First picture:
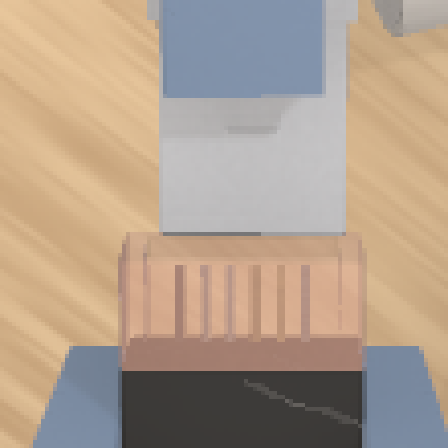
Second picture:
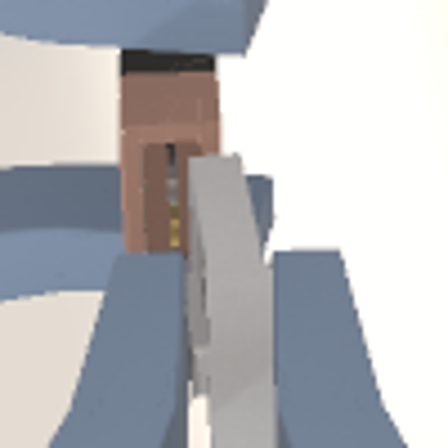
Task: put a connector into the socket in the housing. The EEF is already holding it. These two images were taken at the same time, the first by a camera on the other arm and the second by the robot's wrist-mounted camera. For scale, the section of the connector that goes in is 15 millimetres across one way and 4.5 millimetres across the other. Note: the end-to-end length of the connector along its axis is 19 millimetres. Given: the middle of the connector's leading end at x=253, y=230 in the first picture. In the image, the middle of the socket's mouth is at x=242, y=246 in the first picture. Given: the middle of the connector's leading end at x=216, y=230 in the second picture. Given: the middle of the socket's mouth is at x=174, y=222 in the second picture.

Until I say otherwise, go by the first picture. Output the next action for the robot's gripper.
Swing the connector's rear end 4° nearer to the camera, pivoting on its leading end. Move the connector 0.8 mm to the left and 3.5 mm nearer to the camera. Then slide it straight in.
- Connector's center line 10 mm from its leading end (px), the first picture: x=253, y=108
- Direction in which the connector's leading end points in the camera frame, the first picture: [0.00, 0.99, 0.13]
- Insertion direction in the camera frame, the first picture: [0.00, 0.98, 0.19]
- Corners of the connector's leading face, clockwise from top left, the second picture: x=186, y=155, x=241, y=150, x=245, y=302, x=193, y=307
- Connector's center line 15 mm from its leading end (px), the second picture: x=236, y=337
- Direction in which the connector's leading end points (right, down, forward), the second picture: [-0.13, -0.40, 0.91]
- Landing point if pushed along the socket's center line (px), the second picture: x=216, y=228
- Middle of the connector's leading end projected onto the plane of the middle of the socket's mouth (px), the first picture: x=253, y=234
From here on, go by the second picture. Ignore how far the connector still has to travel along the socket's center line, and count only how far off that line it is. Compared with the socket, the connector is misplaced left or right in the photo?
Right
